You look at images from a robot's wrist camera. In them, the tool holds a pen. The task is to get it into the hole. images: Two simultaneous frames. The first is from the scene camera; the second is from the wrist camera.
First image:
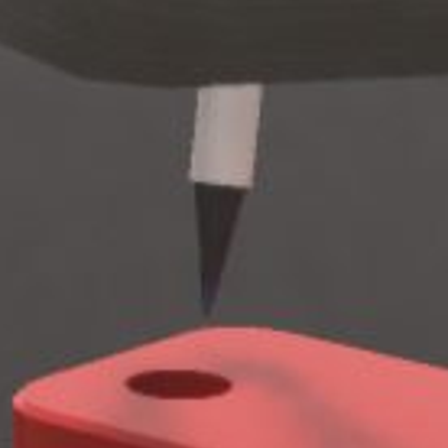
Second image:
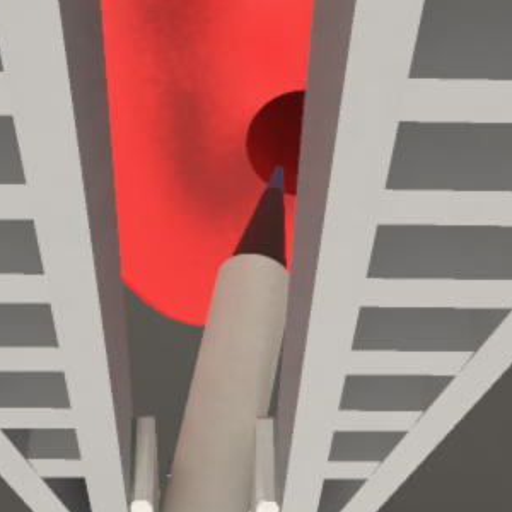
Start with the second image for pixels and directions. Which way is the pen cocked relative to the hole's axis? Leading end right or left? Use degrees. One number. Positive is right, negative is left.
7

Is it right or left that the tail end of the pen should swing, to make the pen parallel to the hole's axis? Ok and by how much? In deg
right, 7°
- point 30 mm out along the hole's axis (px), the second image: (301, 309)

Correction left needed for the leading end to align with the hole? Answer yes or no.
no

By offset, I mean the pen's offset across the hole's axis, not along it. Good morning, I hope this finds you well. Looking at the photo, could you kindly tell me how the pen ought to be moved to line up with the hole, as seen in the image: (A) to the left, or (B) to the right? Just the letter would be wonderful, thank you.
B
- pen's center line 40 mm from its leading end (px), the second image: (211, 479)

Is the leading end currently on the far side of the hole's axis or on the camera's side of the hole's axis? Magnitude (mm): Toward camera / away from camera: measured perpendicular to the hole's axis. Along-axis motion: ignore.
camera's side, 2 mm

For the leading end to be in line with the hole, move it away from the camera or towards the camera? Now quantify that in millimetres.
away, 2 mm
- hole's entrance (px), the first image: (179, 384)
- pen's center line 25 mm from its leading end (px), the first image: (228, 109)

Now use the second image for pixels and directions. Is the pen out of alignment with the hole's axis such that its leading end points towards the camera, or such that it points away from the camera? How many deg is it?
towards, 11°

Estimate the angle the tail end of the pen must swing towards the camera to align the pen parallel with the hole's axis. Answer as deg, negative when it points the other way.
11
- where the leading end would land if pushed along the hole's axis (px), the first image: (204, 389)
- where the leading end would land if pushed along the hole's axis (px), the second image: (281, 123)
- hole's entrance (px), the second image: (305, 144)
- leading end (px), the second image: (279, 168)
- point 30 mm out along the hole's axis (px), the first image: (183, 142)
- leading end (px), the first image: (206, 316)
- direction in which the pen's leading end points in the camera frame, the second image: [0.16, -0.82, 0.55]
